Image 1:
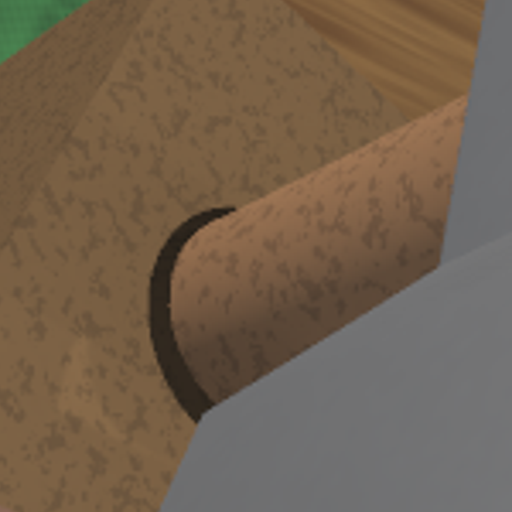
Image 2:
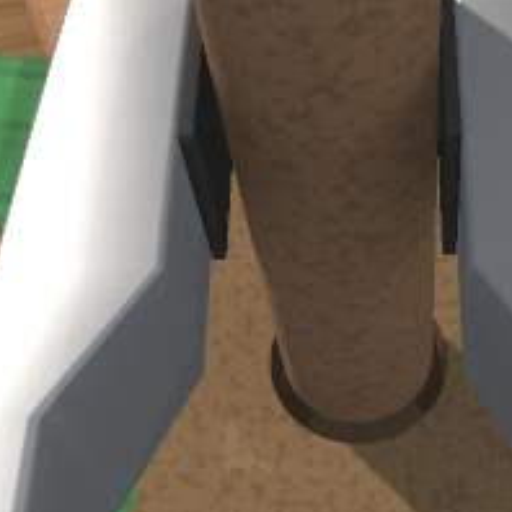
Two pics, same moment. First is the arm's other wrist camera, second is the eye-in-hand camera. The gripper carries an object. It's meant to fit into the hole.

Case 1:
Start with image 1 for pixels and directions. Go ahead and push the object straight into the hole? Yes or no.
Yes. It's lined up and straight, so slide it straight in.
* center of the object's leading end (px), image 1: x=260, y=322
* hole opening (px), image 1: x=258, y=333
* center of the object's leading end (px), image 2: x=357, y=352
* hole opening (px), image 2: x=358, y=360
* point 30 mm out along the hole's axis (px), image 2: x=340, y=208
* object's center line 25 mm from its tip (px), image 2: x=343, y=230
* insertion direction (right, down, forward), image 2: [0.02, 0.58, 0.81]
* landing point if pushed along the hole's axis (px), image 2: x=357, y=353
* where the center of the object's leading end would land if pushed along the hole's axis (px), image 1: x=259, y=323
